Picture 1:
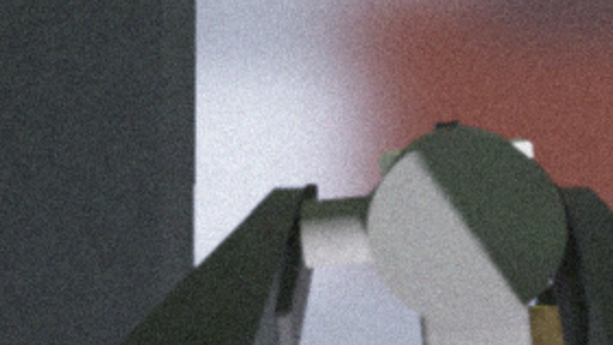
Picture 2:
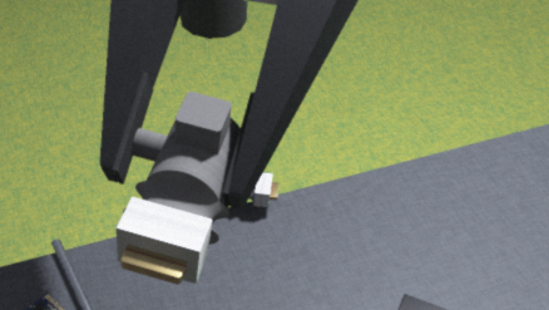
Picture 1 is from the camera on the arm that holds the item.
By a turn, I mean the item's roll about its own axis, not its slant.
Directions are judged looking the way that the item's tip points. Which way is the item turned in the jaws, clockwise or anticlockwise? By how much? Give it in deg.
5 degrees anticlockwise
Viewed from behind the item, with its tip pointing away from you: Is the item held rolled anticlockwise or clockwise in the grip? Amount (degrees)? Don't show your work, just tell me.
5 degrees anticlockwise
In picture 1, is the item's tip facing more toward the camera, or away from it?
Away
